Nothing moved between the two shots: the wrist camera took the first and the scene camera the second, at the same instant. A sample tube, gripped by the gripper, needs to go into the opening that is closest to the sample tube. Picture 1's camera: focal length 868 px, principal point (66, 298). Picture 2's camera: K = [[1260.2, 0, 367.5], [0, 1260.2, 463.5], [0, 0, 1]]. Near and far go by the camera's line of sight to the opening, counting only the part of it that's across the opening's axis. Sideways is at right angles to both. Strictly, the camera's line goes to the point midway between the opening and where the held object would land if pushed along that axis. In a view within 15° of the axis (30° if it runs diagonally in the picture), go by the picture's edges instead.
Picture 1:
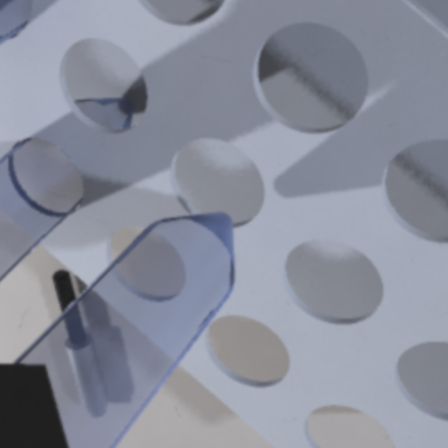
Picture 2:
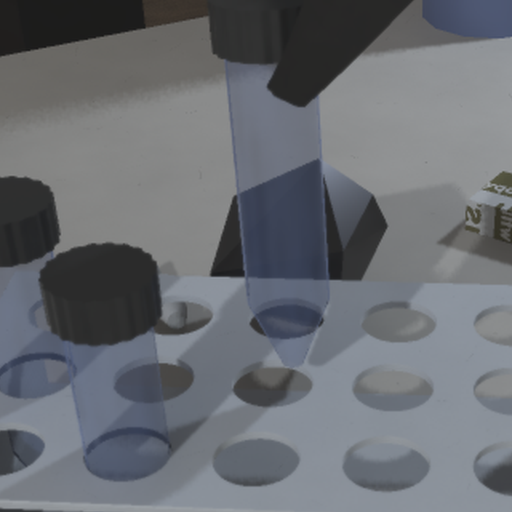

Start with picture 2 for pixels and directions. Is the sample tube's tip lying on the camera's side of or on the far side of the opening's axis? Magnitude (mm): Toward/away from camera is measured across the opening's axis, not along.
Camera's side, 1.8 mm

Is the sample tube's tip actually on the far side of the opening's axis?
No

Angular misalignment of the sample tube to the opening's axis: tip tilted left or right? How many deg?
Right, 1°

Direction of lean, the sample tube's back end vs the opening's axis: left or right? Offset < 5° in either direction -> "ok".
ok

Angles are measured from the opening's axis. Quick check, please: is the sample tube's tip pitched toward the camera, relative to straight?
Yes

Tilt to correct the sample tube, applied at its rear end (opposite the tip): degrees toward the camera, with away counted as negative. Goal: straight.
4°

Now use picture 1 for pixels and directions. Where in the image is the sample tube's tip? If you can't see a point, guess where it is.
(221, 222)

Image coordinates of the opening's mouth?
(216, 184)

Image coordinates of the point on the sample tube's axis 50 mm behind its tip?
(114, 347)

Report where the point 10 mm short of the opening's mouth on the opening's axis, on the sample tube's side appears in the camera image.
(197, 206)

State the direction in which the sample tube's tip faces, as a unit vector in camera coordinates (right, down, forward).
[0.51, -0.51, 0.70]

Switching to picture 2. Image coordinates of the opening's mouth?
(272, 383)

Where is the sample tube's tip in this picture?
(293, 362)

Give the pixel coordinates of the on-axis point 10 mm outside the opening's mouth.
(270, 353)

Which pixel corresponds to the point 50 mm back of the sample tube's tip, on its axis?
(280, 191)

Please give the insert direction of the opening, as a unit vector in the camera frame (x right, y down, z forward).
[0.01, 0.78, 0.63]

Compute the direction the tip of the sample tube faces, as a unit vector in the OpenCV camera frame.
[0.03, 0.82, 0.57]

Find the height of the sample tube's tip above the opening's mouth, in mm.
7.7 mm

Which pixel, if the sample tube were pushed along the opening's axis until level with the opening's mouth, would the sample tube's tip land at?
(294, 385)

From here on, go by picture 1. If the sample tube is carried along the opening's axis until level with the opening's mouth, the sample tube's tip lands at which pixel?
(235, 205)
